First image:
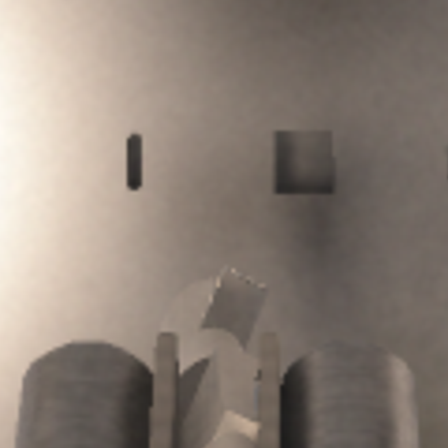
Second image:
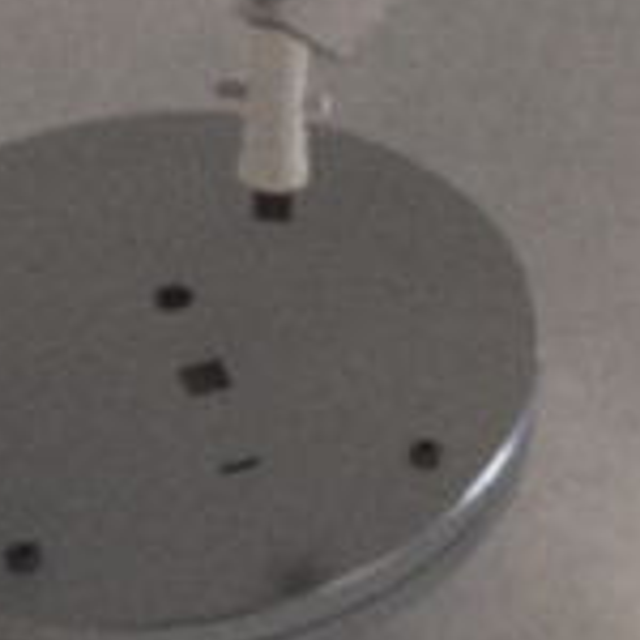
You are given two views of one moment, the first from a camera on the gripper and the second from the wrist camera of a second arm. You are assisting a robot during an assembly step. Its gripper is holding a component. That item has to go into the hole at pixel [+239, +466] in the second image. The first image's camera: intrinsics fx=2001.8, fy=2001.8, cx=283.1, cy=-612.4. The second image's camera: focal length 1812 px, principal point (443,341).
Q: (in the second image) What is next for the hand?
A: Swing the component's back end 4.4 degrees left and 4.8 degrees closer to the camera, pivoting on its tip. Roll it 24.0 degrees counterclockwise, as seen from its back end. Shift the component 6 mm left and 9 mm closer to the camera. Then slide it straight in.
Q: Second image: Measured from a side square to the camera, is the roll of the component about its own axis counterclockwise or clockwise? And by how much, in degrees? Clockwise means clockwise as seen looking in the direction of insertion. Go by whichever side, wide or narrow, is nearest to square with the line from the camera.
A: Can't tell exactly from this view: probably between 34.0 degrees clockwise and 2.0 degrees counterclockwise. I'd look again from closer, or from another side.
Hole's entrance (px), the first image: (134,162)
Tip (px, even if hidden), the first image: (202,309)
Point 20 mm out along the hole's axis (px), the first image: (116,188)
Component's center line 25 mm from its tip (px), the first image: (212,417)
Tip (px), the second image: (272,219)
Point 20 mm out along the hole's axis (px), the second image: (226,336)
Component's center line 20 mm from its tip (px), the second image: (275,54)
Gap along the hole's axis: 28 mm
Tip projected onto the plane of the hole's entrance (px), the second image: (285,407)
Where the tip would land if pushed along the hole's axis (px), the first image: (215,252)
